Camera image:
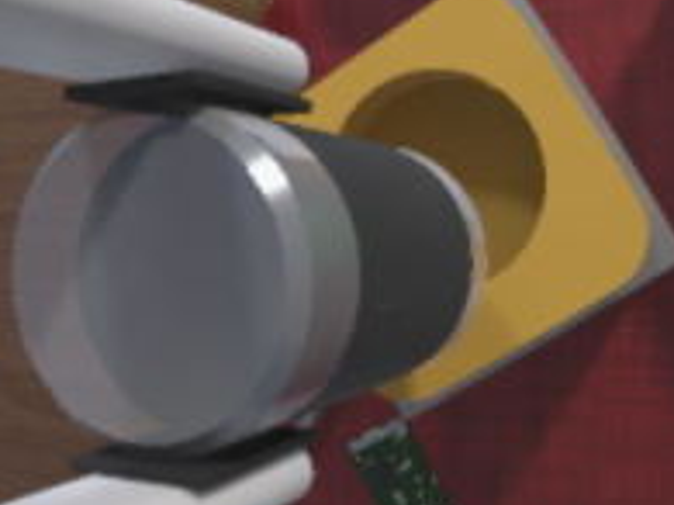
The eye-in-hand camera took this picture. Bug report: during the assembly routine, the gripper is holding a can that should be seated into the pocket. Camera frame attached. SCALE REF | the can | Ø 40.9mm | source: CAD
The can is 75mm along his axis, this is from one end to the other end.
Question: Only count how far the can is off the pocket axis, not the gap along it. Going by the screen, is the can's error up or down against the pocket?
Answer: The error is down on the screen.

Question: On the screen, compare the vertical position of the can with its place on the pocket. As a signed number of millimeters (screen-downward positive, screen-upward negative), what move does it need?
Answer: -15 mm

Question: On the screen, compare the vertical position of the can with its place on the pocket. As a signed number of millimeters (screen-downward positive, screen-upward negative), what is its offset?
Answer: +15 mm

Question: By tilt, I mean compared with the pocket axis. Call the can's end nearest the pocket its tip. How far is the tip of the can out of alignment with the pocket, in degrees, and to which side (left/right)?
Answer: 6 degrees, right

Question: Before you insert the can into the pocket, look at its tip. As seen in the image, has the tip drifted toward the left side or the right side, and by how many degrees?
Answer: The right side, 6 degrees

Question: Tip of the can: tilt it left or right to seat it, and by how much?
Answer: Left by 6°

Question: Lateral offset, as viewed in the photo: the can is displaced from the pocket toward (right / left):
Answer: Left
